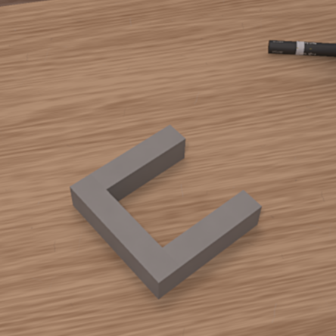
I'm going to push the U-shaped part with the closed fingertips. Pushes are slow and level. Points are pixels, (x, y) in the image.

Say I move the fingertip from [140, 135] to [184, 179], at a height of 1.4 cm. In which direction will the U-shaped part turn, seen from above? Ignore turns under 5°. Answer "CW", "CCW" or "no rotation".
CW
